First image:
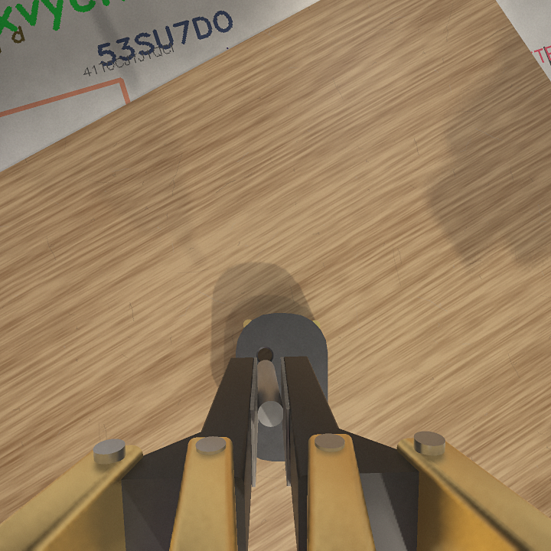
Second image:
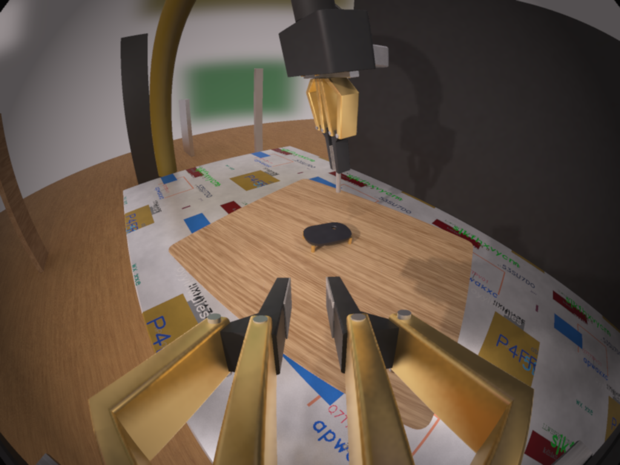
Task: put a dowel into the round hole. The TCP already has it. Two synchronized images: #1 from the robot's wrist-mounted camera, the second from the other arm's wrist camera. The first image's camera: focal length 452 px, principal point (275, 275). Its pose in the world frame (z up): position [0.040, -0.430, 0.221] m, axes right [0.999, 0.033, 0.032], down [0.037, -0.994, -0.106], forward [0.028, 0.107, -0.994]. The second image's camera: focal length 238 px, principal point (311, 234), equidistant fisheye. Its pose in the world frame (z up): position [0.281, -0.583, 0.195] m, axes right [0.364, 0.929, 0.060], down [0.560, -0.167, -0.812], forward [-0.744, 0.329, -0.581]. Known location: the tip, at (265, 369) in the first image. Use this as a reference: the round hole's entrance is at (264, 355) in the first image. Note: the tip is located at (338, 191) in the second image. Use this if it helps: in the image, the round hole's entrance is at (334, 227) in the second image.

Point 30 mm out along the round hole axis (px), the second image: (336, 208)
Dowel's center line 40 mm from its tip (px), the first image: (269, 406)
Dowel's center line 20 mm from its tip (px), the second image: (338, 177)
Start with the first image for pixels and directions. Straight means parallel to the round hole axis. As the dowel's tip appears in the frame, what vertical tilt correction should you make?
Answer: Tip tilted down
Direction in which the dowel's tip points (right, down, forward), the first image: [-0.05, -0.02, 1.00]
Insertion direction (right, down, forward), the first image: [-0.03, 0.11, 0.99]
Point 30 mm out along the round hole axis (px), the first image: (265, 360)
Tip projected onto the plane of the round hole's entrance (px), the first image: (264, 356)
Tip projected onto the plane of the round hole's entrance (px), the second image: (333, 227)
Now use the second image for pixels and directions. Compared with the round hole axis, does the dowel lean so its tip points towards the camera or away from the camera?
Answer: Away
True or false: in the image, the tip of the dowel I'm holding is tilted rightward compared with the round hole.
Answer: True
